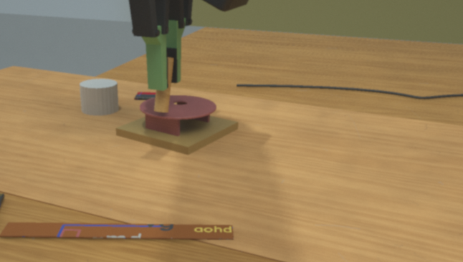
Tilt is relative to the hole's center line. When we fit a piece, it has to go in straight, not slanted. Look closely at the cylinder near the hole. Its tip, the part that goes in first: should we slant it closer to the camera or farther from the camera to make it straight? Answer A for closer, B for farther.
B

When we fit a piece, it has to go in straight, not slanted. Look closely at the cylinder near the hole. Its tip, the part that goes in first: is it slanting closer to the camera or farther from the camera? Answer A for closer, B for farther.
A

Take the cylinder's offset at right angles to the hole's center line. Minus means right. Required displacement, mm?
-16.3 mm

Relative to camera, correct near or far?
Far

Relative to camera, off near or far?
Near

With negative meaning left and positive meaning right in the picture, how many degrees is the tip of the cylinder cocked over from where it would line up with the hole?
-6°
